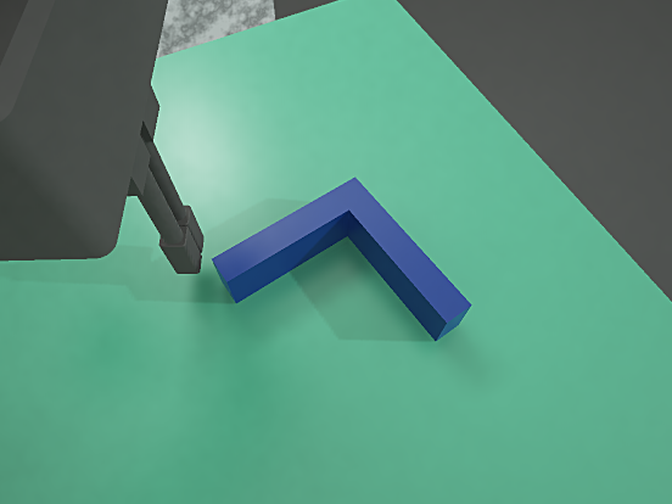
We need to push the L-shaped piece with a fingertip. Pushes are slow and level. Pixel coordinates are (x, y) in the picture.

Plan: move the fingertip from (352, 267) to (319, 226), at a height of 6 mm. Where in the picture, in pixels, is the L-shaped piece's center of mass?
(345, 252)

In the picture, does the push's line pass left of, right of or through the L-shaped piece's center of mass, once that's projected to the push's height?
Through it

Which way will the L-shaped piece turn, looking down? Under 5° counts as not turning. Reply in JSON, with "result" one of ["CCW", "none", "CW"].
{"result": "none"}
